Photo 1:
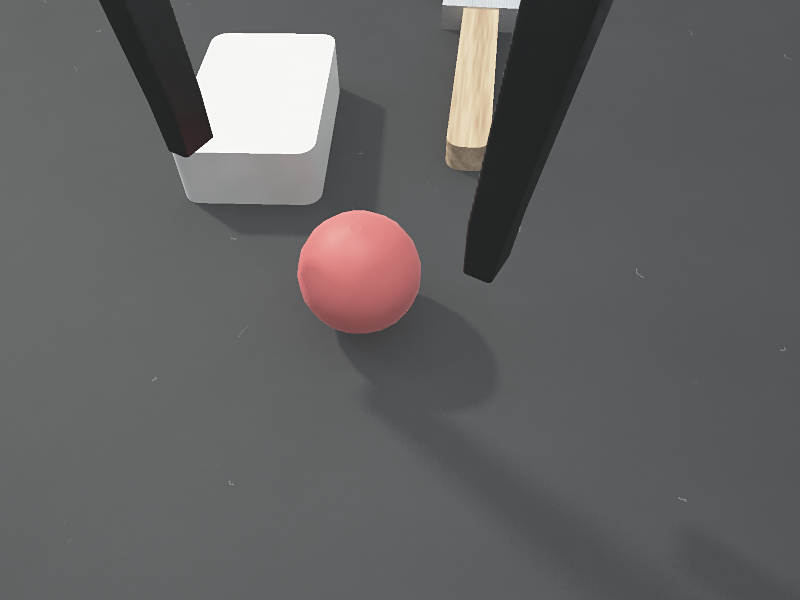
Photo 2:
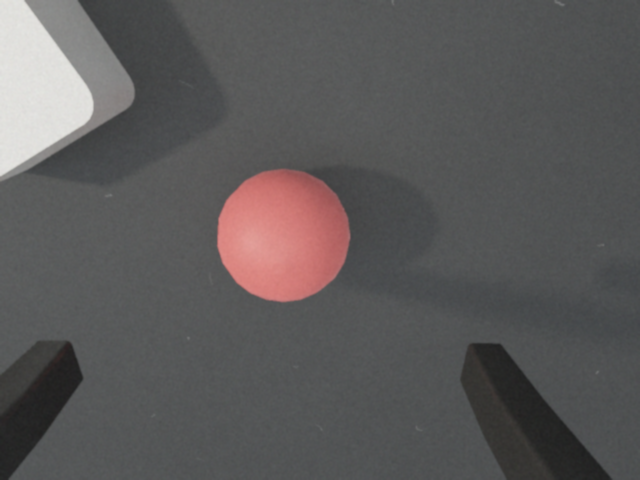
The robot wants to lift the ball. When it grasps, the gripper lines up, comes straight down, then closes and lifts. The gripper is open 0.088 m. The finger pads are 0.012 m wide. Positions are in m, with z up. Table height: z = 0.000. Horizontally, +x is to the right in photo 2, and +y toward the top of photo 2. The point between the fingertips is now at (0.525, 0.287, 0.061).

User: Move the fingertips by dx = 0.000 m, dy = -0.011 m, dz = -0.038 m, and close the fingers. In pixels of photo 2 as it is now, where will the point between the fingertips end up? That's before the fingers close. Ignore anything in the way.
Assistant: (285, 303)

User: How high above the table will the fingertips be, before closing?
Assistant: 0.024 m

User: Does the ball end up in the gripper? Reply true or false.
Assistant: false
